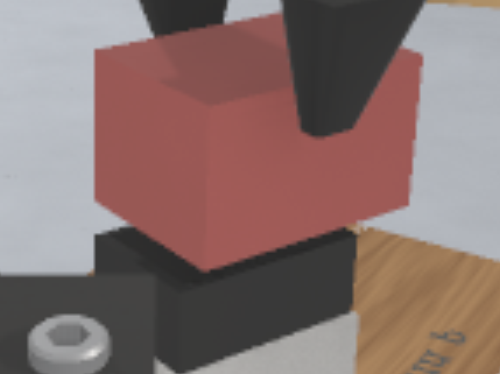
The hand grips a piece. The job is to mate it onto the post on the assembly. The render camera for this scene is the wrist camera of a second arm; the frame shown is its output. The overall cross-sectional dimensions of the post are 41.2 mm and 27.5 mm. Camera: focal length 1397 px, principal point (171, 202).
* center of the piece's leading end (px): (252, 205)
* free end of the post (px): (226, 234)
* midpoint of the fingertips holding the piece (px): (254, 98)
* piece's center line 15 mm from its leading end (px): (255, 129)
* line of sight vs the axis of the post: 64.0°
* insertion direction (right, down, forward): [-0.01, 0.91, 0.42]
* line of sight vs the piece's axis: 65.4°
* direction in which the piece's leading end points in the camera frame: [-0.02, 0.91, 0.42]
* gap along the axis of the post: 7 mm
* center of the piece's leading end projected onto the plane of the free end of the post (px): (250, 237)
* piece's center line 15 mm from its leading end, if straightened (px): (255, 129)
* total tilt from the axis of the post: 0.2°
